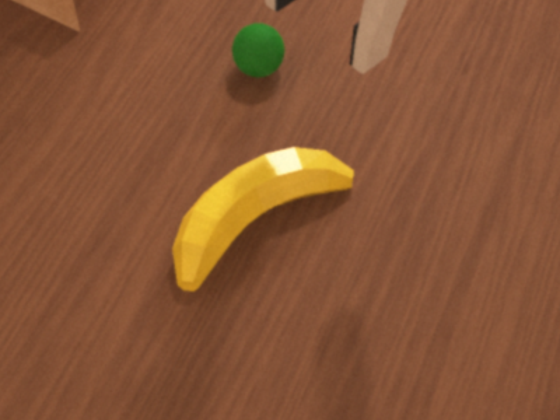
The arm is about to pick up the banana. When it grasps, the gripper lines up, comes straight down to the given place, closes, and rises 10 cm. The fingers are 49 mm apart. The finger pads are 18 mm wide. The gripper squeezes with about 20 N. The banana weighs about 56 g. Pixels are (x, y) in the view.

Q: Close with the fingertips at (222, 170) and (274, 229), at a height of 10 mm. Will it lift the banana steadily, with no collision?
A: Yes.
